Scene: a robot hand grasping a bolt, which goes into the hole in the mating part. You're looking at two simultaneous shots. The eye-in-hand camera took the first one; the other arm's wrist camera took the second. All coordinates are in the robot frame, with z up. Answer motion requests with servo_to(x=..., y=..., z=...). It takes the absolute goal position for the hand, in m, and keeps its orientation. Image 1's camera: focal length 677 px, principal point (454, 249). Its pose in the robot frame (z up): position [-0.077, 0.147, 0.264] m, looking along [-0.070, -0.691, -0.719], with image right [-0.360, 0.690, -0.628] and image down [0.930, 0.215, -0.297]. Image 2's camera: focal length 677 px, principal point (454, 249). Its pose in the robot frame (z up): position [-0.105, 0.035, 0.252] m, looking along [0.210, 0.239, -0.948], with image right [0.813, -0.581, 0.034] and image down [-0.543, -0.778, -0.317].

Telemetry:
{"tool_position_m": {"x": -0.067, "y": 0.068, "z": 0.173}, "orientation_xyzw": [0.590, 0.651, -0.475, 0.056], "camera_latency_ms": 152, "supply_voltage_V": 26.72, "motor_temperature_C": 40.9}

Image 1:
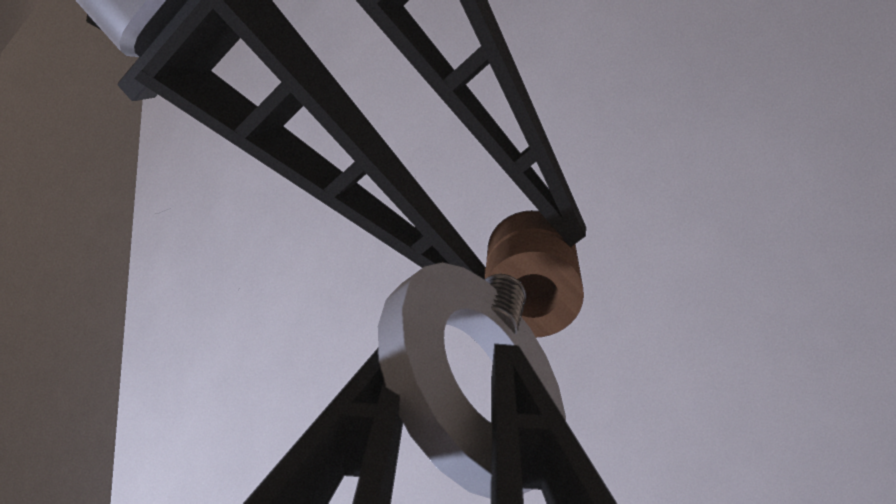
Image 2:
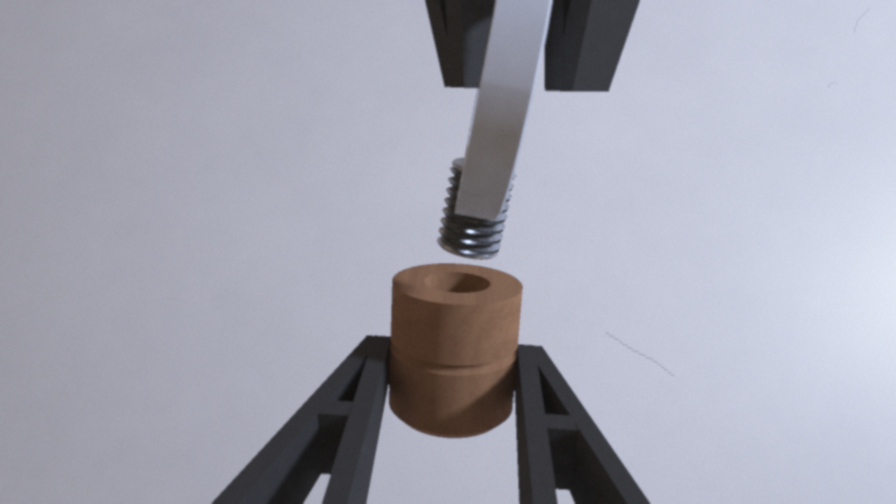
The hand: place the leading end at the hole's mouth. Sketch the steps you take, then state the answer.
Now at {"x": -0.067, "y": 0.068, "z": 0.173}
Move by {"x": -0.002, "y": -0.001, "z": -0.012}
x: -0.067 - 0.002 = -0.069
y: 0.068 - 0.001 = 0.067
z: 0.173 - 0.012 = 0.161
Answer: servo_to(x=-0.069, y=0.067, z=0.161)
